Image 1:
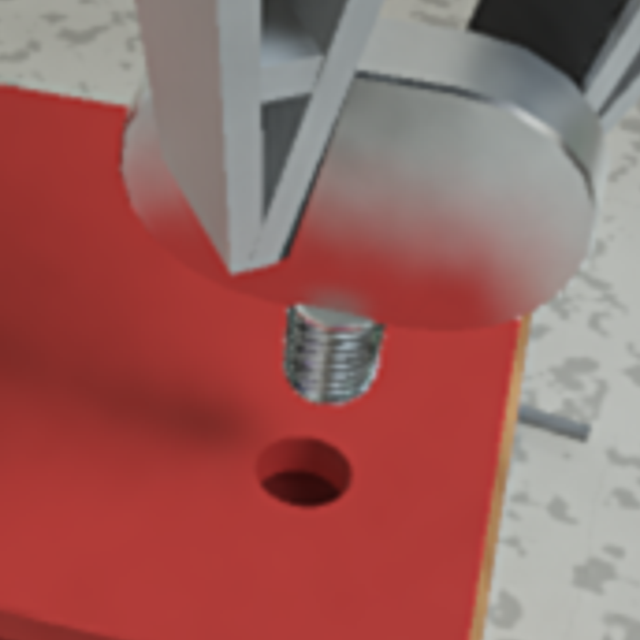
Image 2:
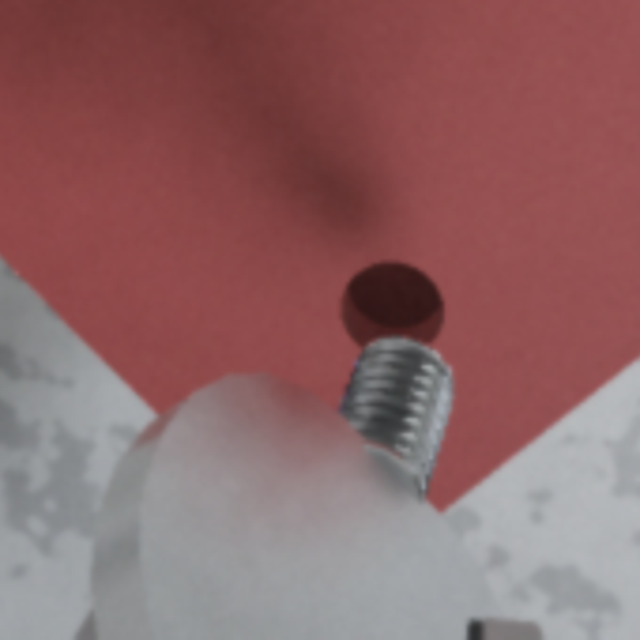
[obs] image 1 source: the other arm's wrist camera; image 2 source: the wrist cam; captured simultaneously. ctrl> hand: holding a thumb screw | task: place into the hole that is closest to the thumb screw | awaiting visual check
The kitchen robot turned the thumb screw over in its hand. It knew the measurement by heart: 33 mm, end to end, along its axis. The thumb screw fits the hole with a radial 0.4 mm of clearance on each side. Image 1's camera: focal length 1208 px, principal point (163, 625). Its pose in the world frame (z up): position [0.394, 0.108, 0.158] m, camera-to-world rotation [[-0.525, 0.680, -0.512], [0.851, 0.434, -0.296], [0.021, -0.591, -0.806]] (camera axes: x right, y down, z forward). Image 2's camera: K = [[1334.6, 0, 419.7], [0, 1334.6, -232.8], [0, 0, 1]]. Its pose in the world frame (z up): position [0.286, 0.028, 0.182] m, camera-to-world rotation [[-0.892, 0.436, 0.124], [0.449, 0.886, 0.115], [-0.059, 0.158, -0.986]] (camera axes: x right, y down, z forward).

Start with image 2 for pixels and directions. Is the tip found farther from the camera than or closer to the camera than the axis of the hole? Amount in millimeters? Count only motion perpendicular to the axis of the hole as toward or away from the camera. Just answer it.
Closer, 1.3 mm
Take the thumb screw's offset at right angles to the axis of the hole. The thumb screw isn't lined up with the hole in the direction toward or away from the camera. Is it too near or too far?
Too near
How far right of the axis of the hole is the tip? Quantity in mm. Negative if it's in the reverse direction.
1.7
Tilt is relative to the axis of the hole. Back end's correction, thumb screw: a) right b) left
a
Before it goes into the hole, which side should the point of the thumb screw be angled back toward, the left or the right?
It should be angled back toward the left.
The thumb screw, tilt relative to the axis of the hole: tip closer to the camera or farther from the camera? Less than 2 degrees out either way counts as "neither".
Closer
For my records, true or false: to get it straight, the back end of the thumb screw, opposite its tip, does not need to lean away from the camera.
True
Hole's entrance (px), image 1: (303, 471)
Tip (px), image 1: (329, 368)
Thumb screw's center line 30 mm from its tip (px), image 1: (370, 84)
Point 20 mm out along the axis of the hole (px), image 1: (333, 291)
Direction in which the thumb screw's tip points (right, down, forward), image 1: [0.04, 0.39, 0.92]
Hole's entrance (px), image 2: (392, 310)
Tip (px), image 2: (405, 375)
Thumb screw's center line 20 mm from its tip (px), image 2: (328, 610)
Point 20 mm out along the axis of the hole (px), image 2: (369, 471)
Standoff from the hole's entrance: 10.5 mm
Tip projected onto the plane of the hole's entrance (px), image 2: (414, 299)
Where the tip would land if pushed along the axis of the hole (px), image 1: (314, 456)
